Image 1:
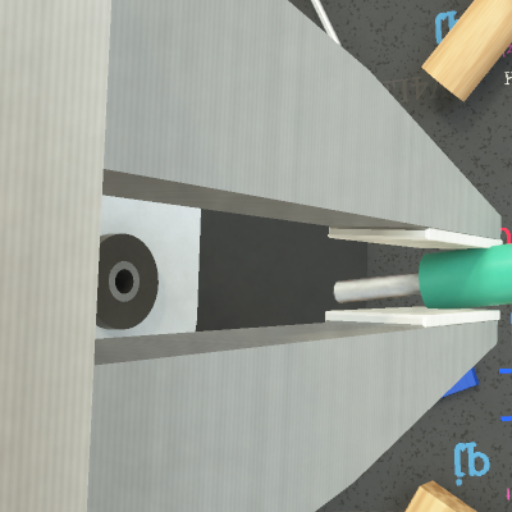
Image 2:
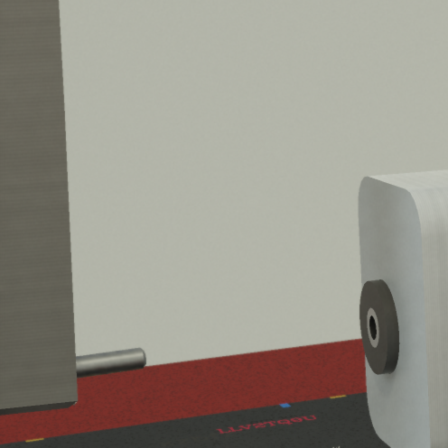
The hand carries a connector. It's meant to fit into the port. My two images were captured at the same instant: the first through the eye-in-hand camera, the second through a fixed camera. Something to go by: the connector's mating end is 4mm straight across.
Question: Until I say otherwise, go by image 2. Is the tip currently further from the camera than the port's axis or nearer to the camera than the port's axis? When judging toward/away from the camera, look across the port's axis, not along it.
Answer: Further
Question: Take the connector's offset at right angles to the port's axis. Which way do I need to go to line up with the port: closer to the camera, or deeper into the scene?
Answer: Closer to the camera.
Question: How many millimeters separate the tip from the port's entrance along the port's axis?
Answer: 44 mm
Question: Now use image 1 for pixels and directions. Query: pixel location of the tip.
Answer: (336, 292)
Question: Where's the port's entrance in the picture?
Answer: (124, 281)
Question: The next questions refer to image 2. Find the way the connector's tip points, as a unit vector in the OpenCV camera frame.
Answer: [0.91, -0.10, 0.40]
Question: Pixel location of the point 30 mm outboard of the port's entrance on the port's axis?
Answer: (219, 345)
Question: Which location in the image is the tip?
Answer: (144, 357)
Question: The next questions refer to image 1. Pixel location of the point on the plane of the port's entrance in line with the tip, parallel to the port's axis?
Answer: (129, 294)
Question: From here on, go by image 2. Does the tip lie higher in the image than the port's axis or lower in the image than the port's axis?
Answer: Lower
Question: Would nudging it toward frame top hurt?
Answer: No
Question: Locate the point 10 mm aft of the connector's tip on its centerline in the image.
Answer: (90, 365)
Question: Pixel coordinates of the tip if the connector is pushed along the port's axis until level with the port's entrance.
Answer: (369, 332)
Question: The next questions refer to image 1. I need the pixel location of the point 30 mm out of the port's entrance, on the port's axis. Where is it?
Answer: (265, 279)
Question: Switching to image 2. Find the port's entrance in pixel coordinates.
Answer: (373, 327)
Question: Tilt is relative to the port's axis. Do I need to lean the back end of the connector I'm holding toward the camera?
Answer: No.
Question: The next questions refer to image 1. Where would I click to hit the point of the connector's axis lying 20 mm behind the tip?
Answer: (441, 281)
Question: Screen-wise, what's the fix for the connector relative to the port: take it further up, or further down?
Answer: Take it further up on the screen.
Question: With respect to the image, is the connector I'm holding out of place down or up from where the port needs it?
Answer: down
